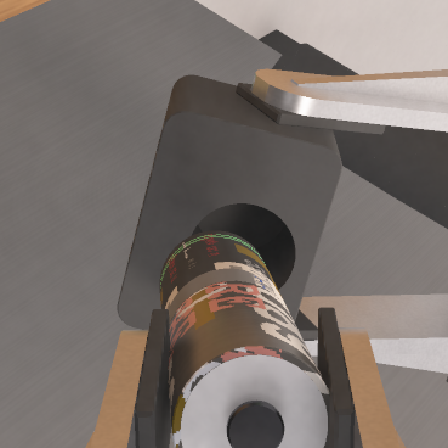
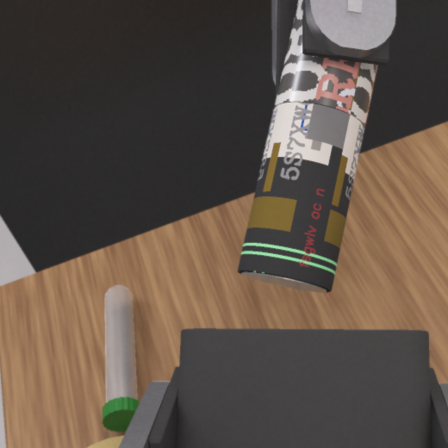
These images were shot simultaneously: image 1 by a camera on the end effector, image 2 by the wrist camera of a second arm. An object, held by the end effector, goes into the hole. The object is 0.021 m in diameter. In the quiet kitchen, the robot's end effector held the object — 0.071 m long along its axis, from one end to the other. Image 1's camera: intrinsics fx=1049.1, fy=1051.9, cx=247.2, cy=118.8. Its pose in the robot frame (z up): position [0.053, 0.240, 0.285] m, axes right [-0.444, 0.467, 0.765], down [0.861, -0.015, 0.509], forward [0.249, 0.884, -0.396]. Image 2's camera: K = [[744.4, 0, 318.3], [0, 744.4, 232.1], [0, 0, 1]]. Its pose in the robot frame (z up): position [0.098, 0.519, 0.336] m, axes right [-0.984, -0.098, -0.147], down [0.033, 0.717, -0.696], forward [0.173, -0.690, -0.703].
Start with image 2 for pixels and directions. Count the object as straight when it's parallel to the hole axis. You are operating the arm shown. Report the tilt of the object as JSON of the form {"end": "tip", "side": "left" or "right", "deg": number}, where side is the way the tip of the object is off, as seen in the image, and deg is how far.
{"end": "tip", "side": "left", "deg": 11}
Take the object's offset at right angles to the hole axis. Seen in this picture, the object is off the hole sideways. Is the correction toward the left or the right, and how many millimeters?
Toward the right, 2 mm
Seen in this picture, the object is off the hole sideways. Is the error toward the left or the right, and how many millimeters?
Toward the left, 2 mm
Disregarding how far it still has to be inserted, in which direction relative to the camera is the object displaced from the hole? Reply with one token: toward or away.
away
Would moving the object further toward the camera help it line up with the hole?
Yes
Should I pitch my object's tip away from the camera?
No.
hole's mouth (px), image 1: [241, 254]
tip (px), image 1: [213, 283]
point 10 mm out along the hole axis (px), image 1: [241, 275]
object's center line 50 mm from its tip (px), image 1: [239, 373]
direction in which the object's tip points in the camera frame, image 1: [-0.11, -0.11, 0.99]
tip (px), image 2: [284, 282]
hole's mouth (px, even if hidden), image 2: [294, 335]
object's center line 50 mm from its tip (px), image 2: [329, 69]
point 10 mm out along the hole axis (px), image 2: [294, 287]
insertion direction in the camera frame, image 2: [-0.01, 0.98, -0.21]
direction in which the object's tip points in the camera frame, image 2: [-0.20, 0.97, -0.16]
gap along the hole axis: 12 mm
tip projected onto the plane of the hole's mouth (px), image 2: [283, 336]
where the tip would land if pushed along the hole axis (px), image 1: [215, 258]
